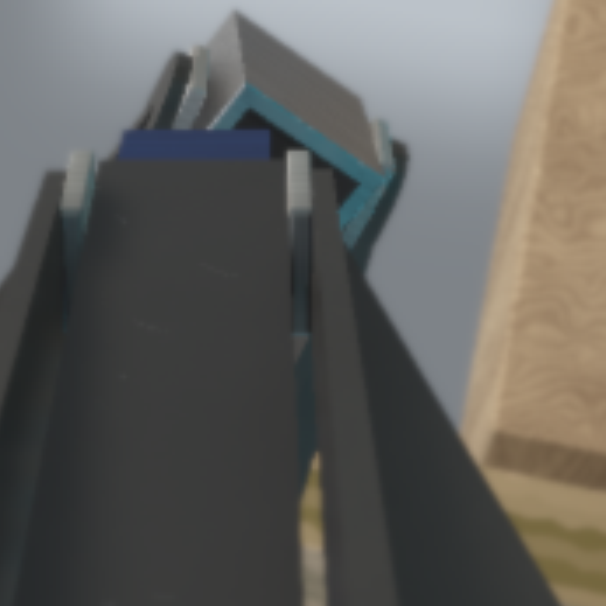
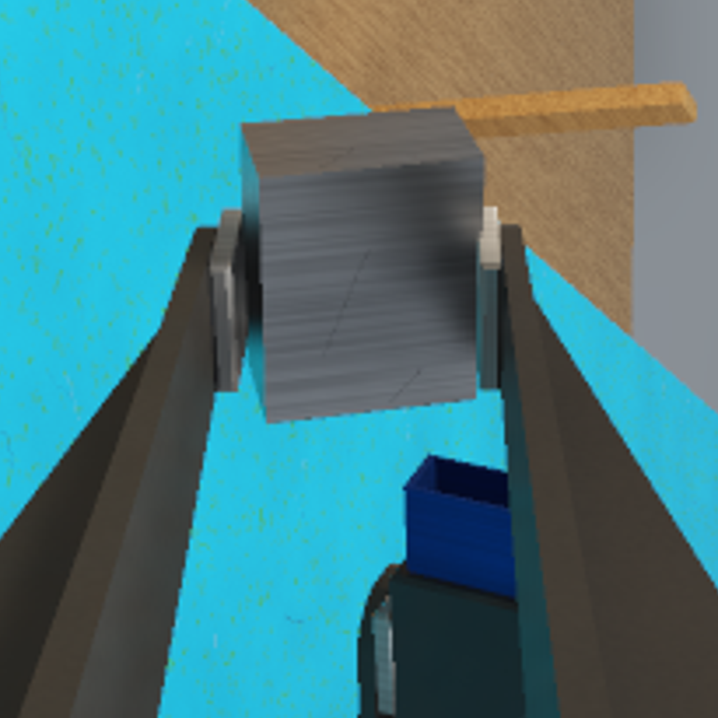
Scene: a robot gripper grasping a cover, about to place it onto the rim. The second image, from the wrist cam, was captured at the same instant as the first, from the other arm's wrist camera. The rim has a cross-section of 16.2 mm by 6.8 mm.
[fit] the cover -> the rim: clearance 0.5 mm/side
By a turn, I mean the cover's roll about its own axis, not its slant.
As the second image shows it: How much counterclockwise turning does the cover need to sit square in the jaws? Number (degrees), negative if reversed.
-13

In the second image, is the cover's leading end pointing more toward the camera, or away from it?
Away

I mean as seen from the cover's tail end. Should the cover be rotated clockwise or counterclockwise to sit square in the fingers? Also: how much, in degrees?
Clockwise, 13°

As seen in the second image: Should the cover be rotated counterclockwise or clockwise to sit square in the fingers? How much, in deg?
Clockwise, 13°
